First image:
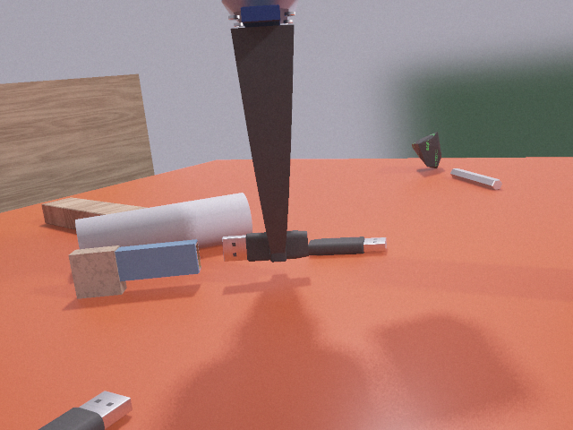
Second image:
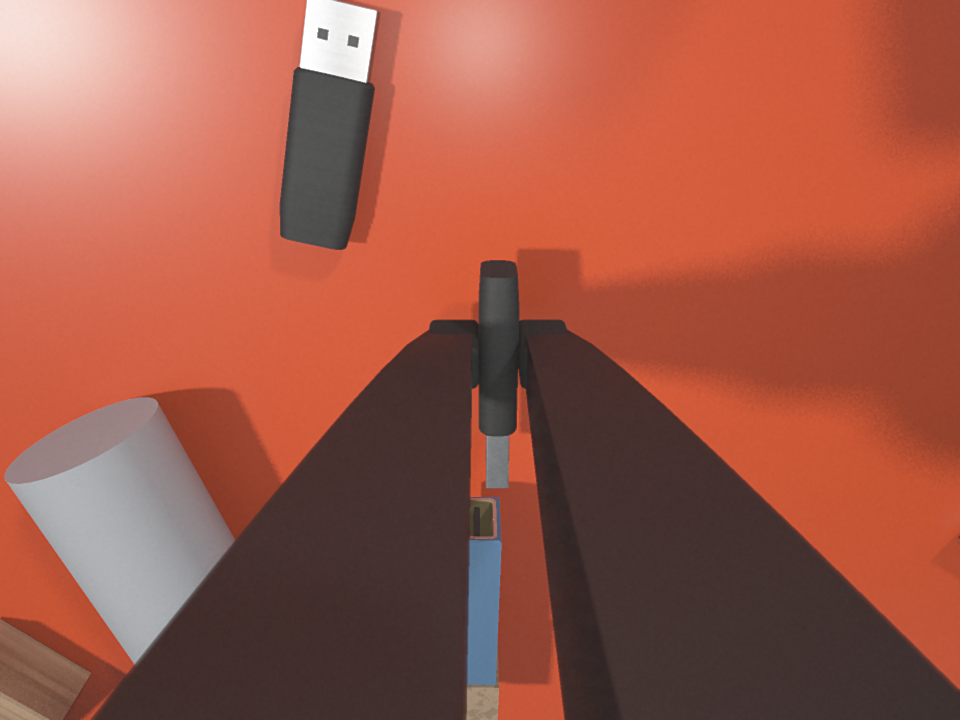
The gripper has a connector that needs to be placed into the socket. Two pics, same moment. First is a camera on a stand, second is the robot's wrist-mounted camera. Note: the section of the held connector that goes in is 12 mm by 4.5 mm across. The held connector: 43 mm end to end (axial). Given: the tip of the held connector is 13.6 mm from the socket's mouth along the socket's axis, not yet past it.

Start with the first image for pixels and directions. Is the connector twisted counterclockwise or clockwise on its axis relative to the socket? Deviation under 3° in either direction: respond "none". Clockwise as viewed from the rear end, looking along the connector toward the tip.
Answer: none
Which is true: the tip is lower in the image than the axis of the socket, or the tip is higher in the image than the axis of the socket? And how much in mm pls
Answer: 2.4 mm higher
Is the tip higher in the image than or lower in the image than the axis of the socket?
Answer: Higher
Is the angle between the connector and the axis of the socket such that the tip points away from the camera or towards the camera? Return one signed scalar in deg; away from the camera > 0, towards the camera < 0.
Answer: -2
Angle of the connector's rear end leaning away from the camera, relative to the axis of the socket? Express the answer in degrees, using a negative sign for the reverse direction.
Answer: +2
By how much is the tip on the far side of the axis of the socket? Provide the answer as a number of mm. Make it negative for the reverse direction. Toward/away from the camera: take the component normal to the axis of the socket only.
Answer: -3.6
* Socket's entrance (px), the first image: (198, 256)
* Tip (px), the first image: (223, 249)
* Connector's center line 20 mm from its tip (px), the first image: (262, 246)
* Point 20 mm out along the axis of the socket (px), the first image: (237, 252)
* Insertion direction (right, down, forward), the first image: [-0.99, 0.10, 0.03]
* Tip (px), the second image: (496, 473)
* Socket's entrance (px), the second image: (481, 517)
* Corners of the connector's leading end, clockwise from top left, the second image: (485, 458), (506, 458), (508, 489), (485, 489)
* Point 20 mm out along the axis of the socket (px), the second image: (483, 437)
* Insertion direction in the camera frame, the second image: [-0.02, 0.91, 0.41]
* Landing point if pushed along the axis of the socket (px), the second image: (494, 527)
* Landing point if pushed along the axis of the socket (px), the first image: (196, 251)
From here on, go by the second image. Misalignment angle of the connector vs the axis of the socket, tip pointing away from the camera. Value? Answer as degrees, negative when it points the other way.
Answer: -2
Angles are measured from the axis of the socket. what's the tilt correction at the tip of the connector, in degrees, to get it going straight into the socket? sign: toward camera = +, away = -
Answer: -2°
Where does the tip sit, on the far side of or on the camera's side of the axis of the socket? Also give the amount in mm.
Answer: 3.2 mm to the camera's side
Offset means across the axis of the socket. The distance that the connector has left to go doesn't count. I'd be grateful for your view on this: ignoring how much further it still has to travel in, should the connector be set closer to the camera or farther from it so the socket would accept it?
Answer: farther
